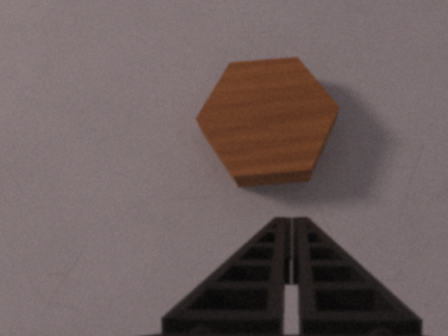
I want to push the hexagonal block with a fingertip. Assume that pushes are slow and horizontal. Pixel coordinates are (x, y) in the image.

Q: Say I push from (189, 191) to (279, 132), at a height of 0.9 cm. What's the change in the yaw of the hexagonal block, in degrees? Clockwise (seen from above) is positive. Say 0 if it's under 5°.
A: -22

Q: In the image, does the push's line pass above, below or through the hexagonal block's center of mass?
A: Below it

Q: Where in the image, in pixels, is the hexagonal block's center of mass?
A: (268, 120)
